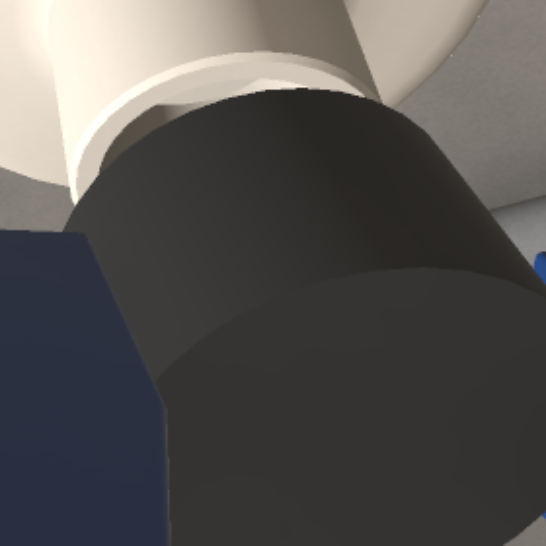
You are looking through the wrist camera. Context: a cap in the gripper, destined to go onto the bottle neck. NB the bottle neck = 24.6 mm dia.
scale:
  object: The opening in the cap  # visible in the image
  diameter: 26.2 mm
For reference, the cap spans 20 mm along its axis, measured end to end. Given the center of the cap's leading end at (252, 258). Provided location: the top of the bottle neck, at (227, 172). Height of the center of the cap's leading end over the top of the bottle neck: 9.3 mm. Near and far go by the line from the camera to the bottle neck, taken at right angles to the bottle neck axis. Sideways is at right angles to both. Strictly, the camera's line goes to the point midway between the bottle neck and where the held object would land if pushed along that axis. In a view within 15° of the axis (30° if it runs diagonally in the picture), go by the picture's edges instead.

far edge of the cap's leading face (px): (291, 392)
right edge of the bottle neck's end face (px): (385, 136)
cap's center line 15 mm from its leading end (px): (325, 403)
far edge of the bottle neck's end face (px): (250, 261)
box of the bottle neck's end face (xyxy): [76, 62, 385, 265]
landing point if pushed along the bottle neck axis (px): (229, 167)

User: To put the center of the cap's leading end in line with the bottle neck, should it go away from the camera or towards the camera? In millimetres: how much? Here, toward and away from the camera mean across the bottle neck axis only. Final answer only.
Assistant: away, 0.5 mm

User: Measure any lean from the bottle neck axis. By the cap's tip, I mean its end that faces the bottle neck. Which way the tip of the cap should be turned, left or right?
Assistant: It should be turned to the right.

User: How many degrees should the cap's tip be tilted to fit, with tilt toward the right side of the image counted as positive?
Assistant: 8°

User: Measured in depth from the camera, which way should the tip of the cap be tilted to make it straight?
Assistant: Toward the camera

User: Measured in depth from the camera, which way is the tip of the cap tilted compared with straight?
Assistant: Away from the camera

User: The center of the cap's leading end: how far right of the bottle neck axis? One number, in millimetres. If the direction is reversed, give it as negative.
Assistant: 0.2
